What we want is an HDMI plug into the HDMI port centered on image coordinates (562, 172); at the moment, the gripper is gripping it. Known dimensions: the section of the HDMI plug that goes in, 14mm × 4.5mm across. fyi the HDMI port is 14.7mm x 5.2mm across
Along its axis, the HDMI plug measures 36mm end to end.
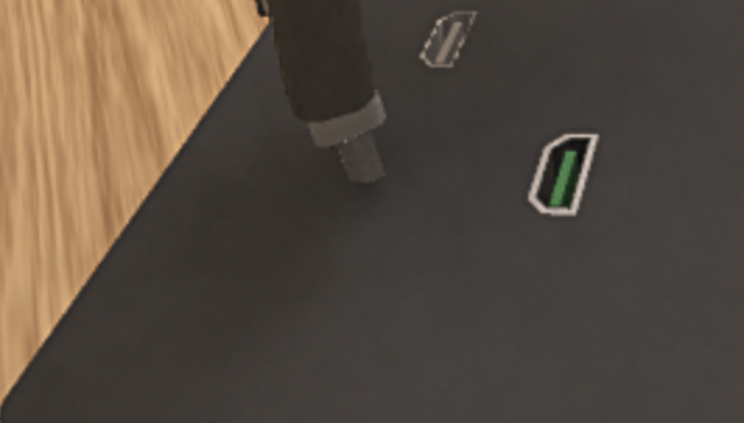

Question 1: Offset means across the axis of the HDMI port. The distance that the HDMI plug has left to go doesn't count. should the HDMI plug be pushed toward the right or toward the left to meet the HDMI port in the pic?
toward the right
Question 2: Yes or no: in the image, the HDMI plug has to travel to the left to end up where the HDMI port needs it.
No
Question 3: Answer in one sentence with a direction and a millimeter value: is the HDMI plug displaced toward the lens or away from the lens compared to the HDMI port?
It is displaced 11 mm away from the lens.
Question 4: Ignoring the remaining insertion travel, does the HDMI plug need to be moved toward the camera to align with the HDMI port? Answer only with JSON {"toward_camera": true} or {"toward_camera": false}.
{"toward_camera": true}
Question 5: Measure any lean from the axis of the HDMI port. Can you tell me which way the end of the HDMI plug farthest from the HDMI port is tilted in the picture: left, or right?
Left
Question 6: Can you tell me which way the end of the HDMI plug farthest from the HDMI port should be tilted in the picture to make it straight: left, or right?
Right
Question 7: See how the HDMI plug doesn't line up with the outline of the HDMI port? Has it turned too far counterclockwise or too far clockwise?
counterclockwise
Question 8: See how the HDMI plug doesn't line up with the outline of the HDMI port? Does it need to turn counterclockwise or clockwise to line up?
clockwise
